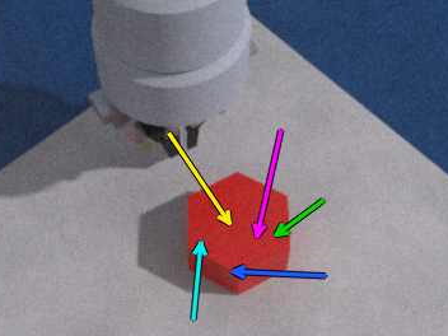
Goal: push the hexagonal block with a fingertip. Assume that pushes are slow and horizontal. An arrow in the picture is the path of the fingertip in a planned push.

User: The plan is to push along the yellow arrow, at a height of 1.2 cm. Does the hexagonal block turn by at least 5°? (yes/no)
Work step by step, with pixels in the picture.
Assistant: The push goes from [169, 134] to [229, 222].
In the picture, it goes mostly down.
The center of mass is at [237, 232].
The push's line passes through the center of mass.
Pushing down, through the center of mass, slides it with almost no turn.
Answer: no
